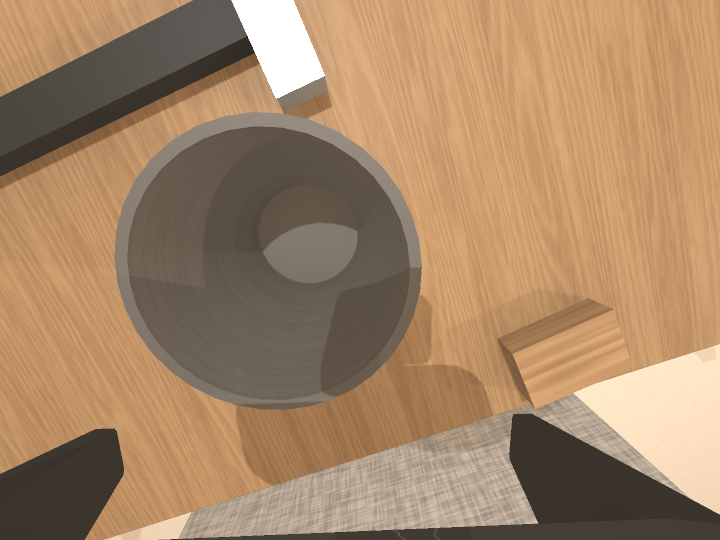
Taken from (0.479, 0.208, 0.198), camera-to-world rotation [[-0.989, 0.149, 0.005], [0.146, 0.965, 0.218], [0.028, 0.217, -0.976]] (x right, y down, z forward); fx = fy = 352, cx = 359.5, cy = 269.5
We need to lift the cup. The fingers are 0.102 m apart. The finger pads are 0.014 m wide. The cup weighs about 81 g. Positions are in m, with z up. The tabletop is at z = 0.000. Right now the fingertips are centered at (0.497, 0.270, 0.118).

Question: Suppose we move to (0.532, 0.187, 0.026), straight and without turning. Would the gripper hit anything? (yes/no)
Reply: yes

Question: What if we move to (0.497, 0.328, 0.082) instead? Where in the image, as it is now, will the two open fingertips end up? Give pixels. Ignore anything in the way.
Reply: (221, 508) and (477, 497)

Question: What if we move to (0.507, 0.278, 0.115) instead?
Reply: (99, 472) and (471, 458)
